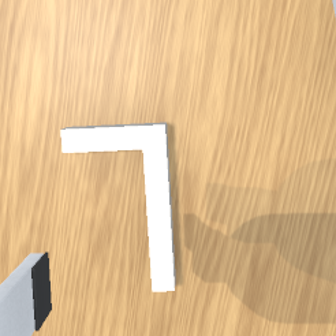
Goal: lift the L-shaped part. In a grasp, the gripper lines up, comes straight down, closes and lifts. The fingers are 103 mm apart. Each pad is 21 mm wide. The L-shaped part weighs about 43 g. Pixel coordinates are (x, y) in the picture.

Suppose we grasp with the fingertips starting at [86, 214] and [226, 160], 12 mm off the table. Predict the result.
It's held firmly, and lifts cleanly.
